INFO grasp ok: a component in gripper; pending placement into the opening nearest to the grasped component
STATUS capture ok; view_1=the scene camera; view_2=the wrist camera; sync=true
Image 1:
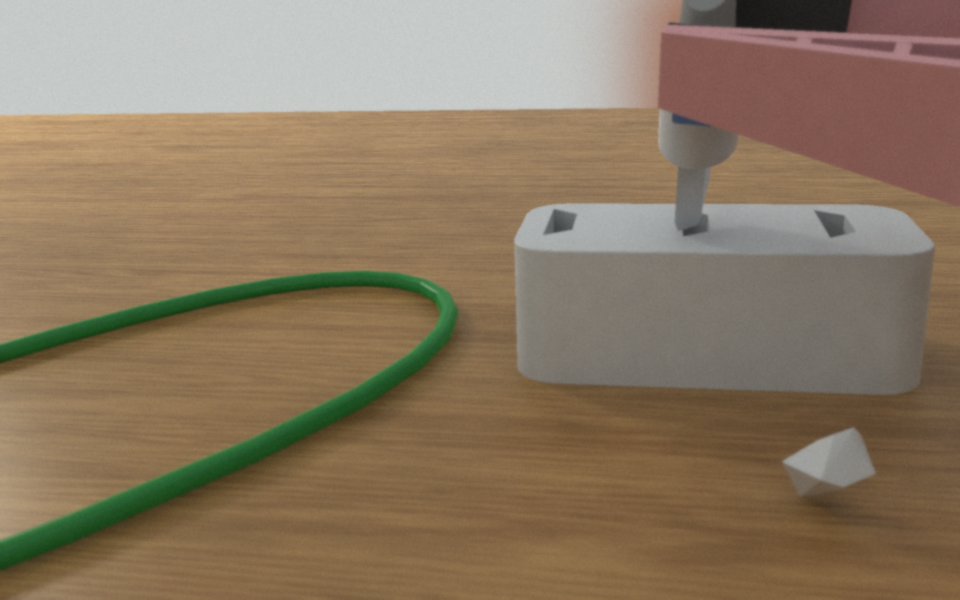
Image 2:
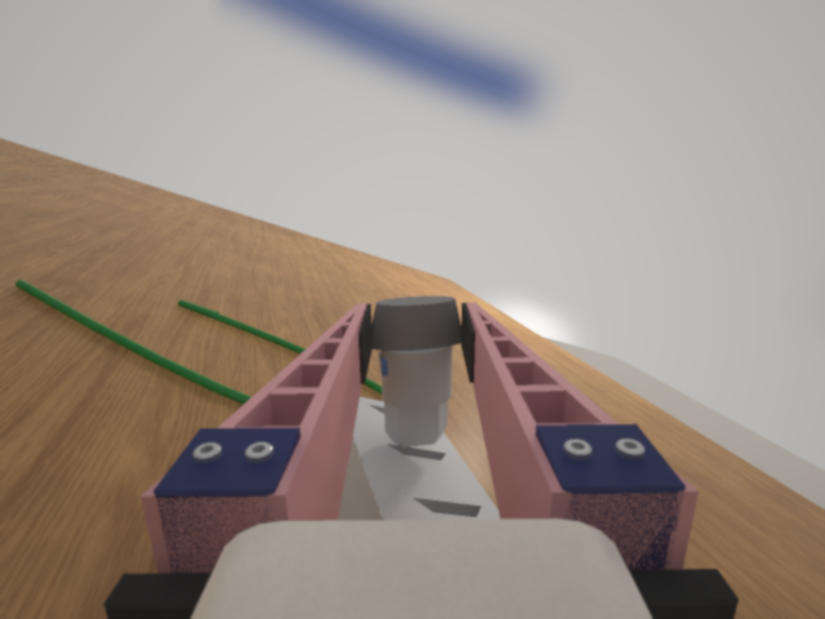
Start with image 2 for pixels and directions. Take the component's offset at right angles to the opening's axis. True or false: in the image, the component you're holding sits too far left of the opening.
True
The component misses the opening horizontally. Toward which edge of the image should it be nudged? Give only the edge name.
right
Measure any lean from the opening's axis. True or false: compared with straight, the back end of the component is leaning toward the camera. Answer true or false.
true
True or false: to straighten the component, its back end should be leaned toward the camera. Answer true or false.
false
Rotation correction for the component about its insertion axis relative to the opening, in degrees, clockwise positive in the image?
-8
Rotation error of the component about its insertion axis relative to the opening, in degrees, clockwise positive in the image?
+8
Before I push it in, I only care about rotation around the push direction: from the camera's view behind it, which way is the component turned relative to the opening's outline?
Clockwise
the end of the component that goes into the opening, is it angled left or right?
right
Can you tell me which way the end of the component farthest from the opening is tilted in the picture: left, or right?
Left
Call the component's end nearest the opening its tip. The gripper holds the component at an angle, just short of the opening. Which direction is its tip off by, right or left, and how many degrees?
Right, 18 degrees
